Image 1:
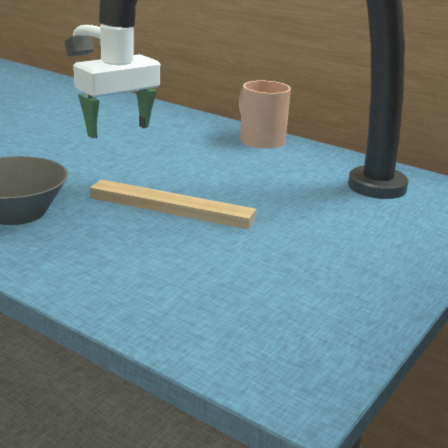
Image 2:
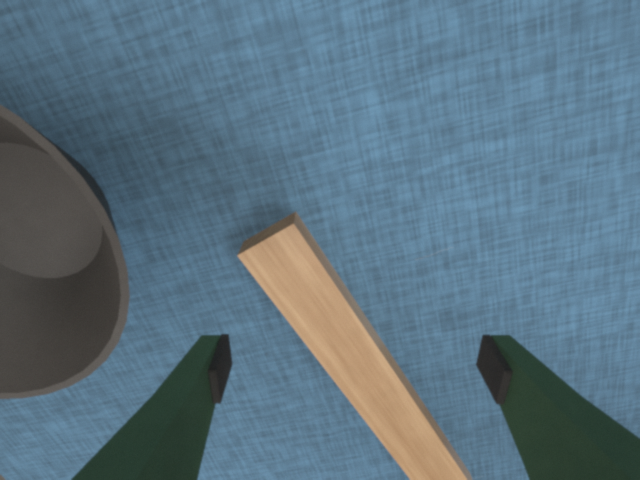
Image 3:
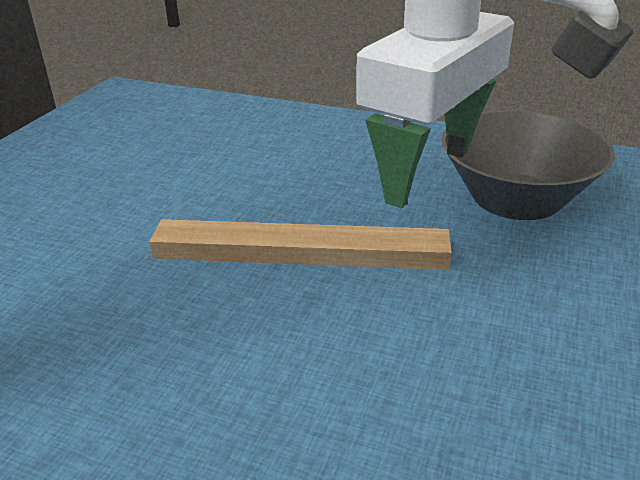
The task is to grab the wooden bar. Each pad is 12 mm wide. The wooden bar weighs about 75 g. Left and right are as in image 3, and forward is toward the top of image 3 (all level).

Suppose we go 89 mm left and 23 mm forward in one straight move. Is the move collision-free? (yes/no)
yes
